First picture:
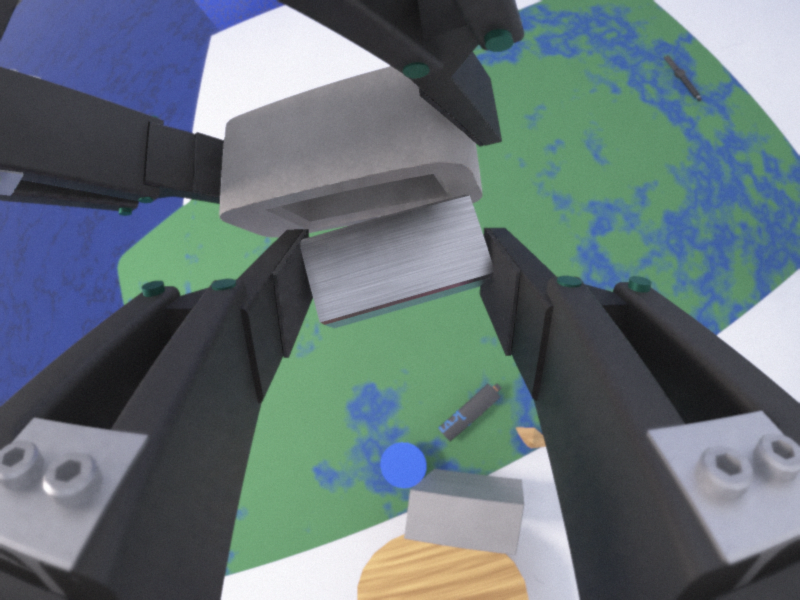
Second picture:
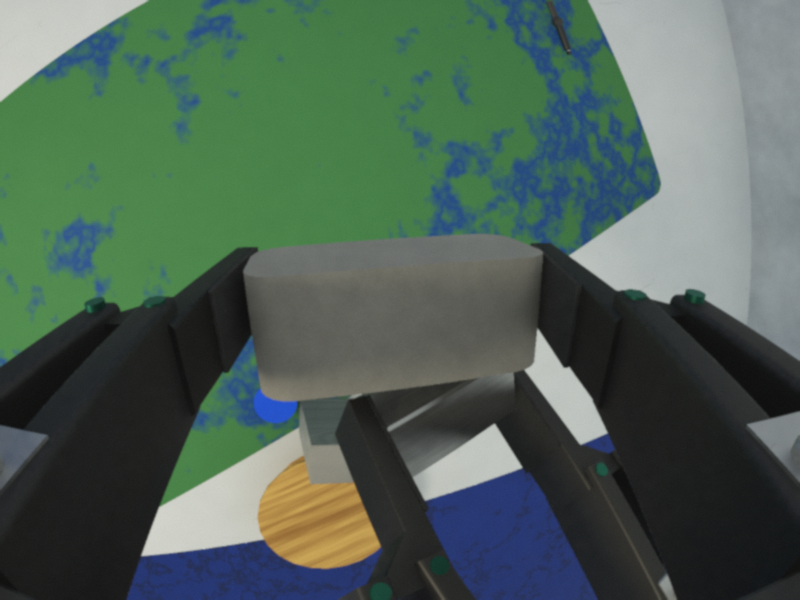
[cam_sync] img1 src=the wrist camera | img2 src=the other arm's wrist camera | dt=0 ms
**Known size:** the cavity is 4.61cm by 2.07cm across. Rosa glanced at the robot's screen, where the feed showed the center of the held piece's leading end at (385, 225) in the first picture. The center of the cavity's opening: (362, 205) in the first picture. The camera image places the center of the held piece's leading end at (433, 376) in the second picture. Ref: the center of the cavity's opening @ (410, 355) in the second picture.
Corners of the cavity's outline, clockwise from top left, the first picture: (274, 210), (431, 177), (449, 202), (310, 227)
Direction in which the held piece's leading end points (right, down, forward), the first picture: [-0.28, -0.96, 0.10]
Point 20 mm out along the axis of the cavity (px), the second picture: (411, 414)
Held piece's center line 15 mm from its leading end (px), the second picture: (441, 414)
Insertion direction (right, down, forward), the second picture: [-0.02, -0.95, -0.31]
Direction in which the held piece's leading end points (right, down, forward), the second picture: [-0.20, -0.89, -0.42]
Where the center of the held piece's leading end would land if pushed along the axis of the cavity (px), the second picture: (434, 353)
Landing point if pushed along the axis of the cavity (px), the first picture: (383, 199)
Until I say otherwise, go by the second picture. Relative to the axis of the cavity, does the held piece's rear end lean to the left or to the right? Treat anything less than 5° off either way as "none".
Right
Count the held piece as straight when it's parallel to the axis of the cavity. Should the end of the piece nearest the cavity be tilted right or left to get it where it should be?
right
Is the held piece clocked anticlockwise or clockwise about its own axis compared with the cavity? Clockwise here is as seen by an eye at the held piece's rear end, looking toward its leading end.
Clockwise
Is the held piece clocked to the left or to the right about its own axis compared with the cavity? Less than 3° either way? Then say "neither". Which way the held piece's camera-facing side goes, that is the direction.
Right
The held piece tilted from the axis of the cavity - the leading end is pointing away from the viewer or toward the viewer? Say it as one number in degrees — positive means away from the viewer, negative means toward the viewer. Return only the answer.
-8
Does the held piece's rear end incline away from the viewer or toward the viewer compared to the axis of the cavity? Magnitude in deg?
8° away
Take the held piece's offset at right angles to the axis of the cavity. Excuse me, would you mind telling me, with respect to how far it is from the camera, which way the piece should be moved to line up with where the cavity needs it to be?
Nearer the camera
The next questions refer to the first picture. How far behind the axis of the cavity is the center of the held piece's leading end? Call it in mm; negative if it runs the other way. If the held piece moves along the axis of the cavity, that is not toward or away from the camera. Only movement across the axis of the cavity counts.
-3
